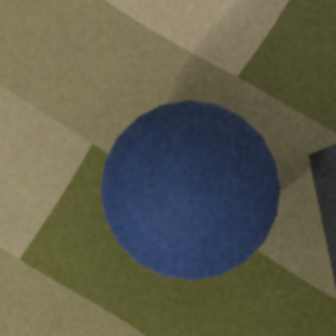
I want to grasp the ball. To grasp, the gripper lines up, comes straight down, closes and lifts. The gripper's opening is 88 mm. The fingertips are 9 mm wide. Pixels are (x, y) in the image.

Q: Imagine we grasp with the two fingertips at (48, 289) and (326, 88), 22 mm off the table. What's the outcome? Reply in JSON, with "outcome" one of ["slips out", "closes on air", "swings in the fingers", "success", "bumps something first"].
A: {"outcome": "success"}
